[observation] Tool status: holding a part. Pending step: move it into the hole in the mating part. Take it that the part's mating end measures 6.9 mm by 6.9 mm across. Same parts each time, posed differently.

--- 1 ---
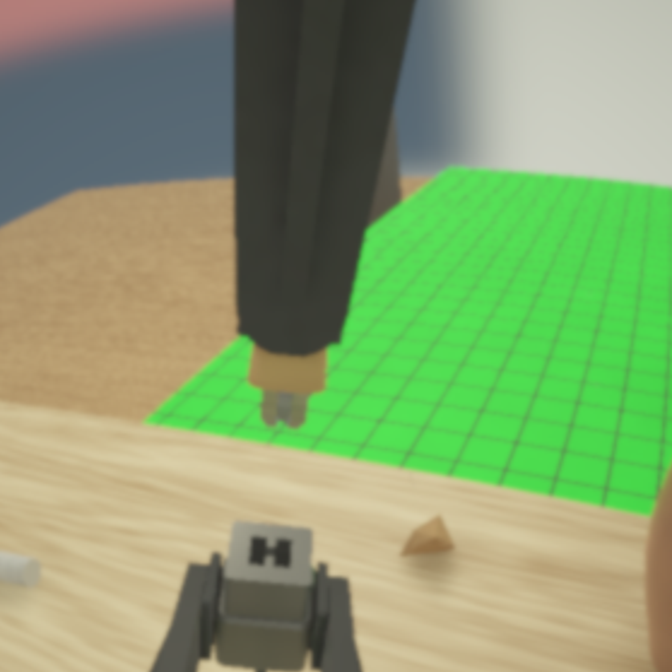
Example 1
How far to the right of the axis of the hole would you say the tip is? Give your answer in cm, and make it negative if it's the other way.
0.00

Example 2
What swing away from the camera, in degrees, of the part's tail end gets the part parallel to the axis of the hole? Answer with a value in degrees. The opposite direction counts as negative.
0

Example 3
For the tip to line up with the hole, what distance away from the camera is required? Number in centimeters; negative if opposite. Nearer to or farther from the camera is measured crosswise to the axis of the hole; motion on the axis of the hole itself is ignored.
0.00

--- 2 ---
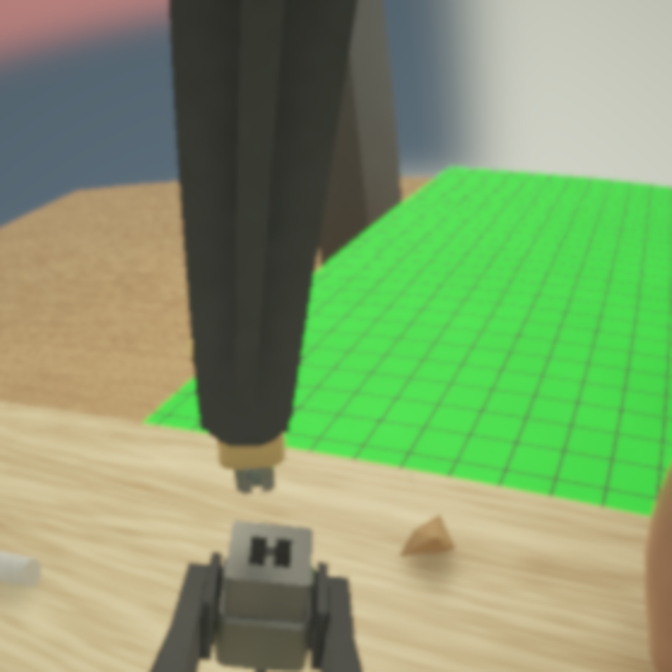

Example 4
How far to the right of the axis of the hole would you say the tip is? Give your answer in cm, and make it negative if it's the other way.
-0.34

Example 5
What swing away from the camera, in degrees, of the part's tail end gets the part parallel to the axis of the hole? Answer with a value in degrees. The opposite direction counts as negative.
2

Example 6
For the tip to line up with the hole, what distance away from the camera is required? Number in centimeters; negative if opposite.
-0.82

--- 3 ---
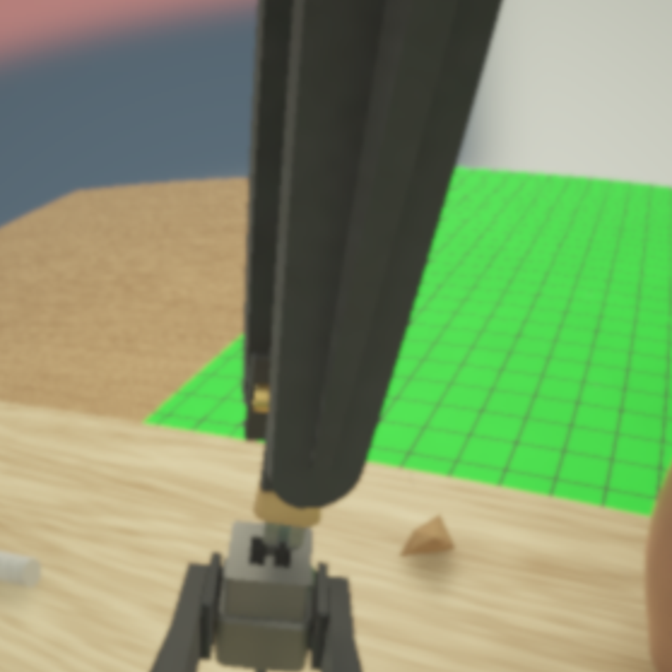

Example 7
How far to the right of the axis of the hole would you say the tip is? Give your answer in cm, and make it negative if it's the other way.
0.20

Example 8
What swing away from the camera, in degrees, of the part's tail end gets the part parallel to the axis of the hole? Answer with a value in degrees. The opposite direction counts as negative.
0

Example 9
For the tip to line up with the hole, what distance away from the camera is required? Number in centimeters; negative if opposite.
-0.10

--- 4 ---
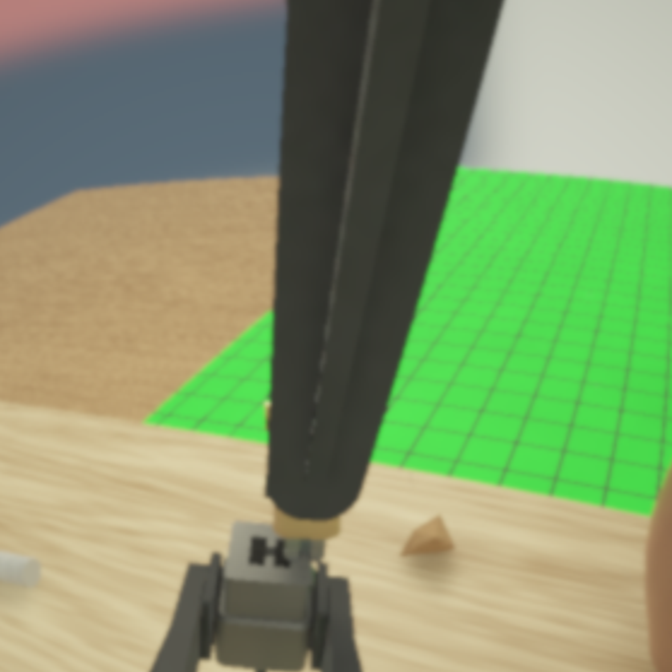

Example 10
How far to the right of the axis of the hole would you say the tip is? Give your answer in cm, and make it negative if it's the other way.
0.60

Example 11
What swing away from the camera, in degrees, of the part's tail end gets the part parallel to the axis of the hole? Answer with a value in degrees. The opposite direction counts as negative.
0

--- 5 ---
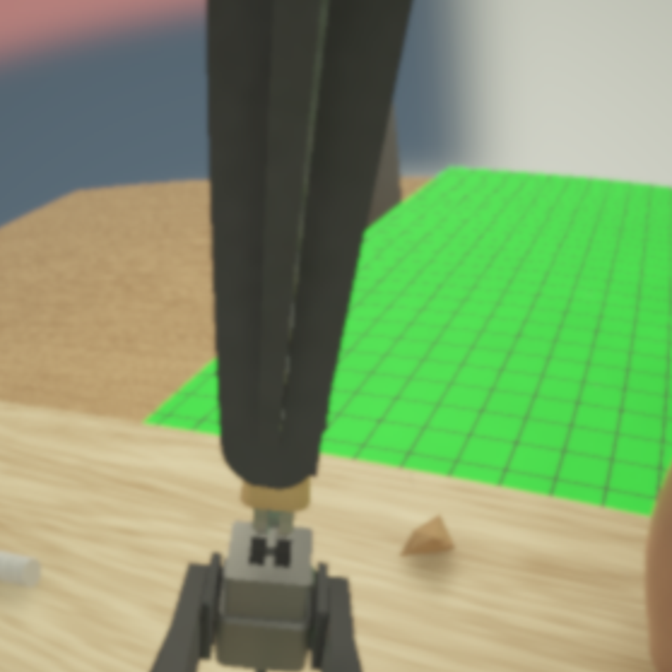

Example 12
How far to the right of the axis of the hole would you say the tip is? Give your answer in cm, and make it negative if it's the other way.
0.00

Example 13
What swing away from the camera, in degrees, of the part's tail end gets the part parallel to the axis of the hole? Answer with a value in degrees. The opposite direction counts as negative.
0

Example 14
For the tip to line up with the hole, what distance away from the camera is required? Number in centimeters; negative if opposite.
0.00

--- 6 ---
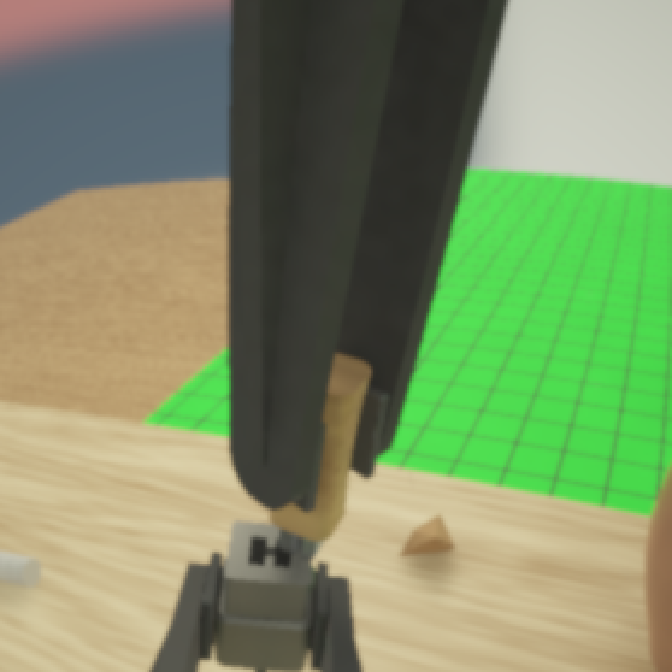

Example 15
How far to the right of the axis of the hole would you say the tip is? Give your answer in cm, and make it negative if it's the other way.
0.57

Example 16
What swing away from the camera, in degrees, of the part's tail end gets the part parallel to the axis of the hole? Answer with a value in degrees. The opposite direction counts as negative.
2

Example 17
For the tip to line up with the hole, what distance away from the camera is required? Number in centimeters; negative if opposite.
-0.17

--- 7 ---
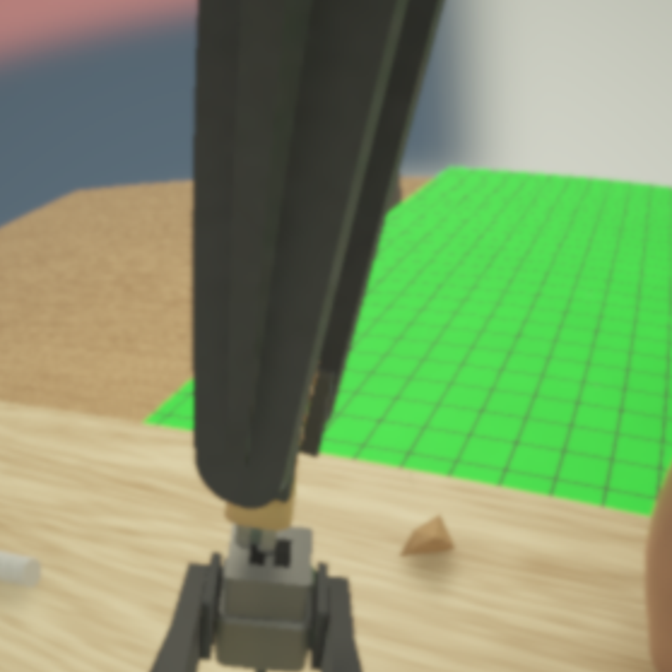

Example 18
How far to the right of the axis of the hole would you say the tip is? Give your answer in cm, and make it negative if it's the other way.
-0.27

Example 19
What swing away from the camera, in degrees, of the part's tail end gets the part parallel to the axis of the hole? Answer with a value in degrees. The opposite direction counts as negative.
1

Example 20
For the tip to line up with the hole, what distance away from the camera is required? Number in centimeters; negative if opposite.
-0.03
